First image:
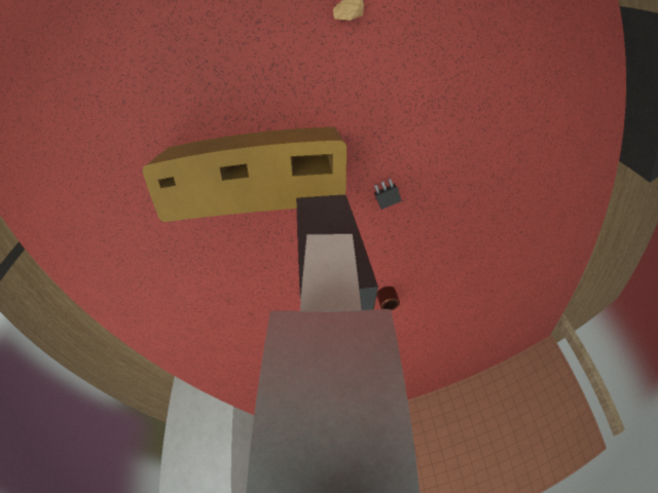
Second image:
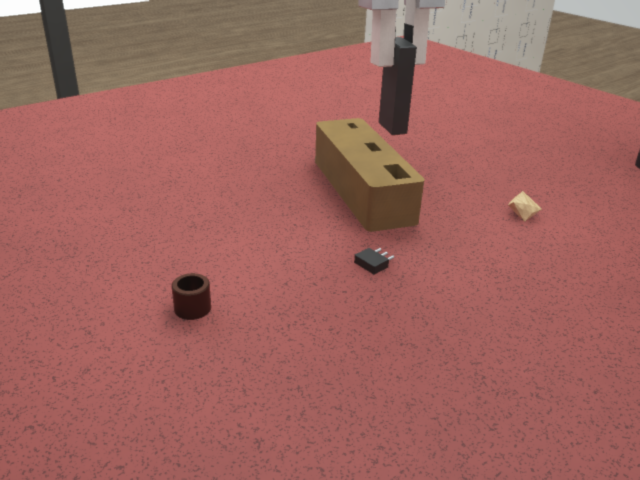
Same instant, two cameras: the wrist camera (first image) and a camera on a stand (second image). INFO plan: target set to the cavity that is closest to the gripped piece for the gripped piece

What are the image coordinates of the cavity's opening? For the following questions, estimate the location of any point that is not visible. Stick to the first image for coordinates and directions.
(312, 165)

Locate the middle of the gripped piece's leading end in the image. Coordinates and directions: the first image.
(321, 205)

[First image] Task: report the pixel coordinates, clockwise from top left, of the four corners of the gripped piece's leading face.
(297, 198), (344, 195), (343, 213), (299, 216)

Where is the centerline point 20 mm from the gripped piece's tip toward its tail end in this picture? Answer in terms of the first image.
(324, 222)

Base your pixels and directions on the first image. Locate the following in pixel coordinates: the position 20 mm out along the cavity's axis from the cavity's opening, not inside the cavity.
(313, 174)

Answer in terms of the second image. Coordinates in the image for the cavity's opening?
(396, 171)

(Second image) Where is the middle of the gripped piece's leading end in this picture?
(392, 128)

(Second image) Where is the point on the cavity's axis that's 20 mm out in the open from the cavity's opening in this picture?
(398, 152)

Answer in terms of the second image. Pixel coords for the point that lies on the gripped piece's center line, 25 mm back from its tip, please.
(394, 103)

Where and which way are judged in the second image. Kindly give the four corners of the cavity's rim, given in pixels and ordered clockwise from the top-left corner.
(382, 165), (398, 163), (411, 177), (395, 179)

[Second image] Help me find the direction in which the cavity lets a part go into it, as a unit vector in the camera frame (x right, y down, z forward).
[-0.03, 0.85, 0.52]

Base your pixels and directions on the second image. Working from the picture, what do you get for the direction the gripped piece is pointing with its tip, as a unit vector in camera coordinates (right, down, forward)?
[-0.03, 0.85, 0.53]

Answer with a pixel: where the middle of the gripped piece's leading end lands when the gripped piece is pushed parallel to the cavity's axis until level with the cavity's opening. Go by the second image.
(388, 173)

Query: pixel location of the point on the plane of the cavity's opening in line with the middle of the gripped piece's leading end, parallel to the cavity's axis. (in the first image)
(316, 177)

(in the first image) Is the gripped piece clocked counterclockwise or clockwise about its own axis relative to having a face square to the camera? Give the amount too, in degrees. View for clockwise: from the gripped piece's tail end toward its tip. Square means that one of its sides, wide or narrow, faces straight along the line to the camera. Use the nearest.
clockwise, 7 deg

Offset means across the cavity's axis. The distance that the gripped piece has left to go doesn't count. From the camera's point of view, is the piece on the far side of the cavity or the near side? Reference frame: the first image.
The far side

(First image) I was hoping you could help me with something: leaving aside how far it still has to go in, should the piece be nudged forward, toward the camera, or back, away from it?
forward

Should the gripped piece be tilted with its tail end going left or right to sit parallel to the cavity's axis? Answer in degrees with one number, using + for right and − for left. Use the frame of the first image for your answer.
0
